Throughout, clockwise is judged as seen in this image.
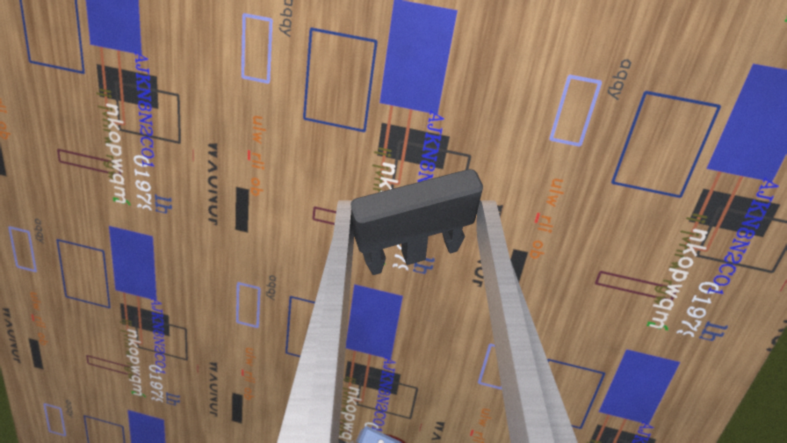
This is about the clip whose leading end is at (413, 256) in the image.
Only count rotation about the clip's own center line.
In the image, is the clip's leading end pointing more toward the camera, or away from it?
Away
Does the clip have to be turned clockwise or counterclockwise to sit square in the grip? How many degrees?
Clockwise, 17.5 degrees
